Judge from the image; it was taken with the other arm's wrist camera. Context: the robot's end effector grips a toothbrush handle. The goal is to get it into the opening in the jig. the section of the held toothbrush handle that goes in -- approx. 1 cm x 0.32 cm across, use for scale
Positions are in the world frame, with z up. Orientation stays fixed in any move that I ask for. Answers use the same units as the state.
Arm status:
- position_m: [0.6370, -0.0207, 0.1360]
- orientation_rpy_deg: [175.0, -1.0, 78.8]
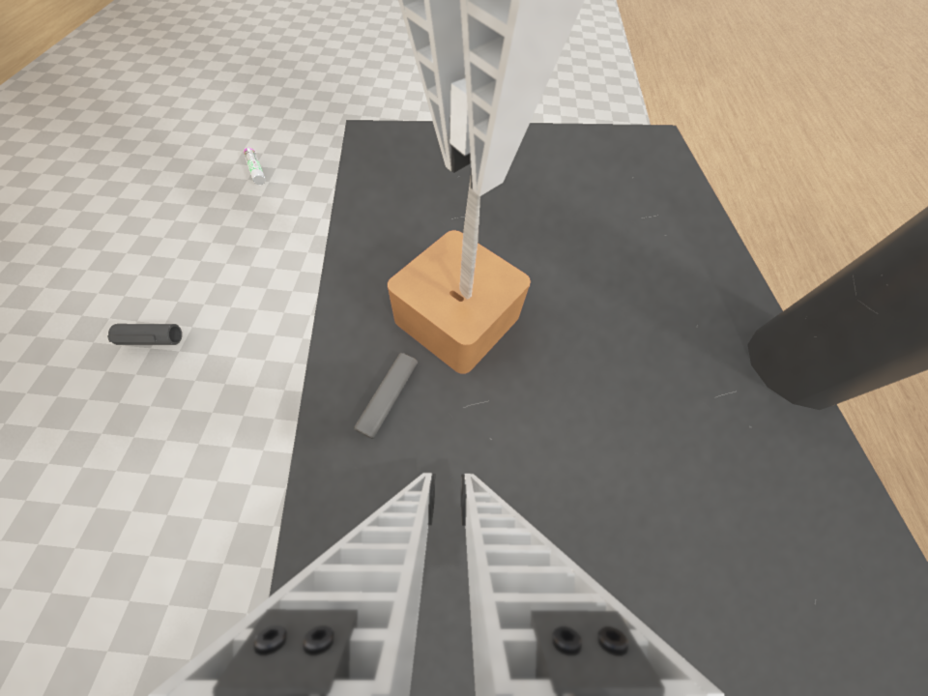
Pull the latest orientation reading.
[175.0, -1.0, 78.8]
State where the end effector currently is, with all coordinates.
[0.6370, -0.0207, 0.1360]
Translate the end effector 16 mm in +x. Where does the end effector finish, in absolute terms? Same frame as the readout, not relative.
[0.6530, -0.0207, 0.1360]
